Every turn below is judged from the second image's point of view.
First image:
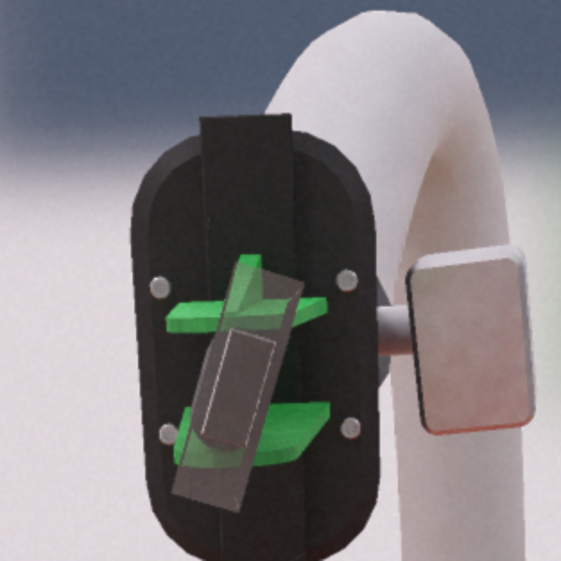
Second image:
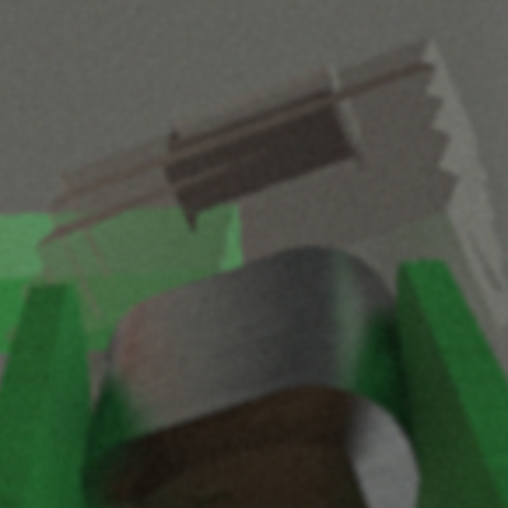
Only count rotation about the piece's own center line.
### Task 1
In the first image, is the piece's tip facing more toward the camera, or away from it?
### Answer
Toward

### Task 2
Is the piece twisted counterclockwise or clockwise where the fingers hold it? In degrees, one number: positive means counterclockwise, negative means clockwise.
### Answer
18.8

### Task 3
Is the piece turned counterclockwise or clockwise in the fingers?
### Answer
Counterclockwise
